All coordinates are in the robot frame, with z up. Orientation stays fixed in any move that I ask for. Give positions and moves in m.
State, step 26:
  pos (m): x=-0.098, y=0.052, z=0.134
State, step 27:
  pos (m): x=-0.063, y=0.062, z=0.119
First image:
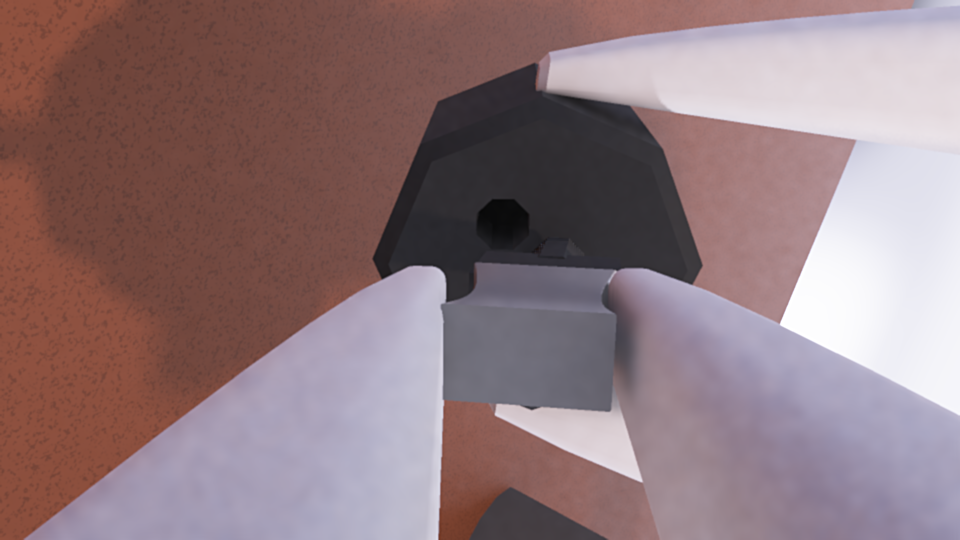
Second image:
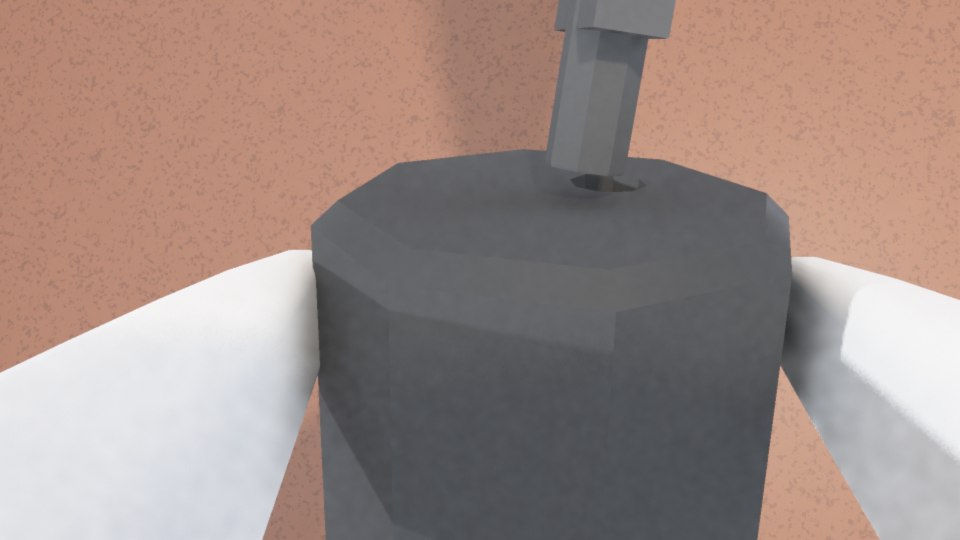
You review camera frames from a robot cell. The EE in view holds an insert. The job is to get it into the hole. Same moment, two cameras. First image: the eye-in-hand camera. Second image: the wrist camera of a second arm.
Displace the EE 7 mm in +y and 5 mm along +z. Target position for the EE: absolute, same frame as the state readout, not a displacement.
x=-0.063, y=0.069, z=0.124
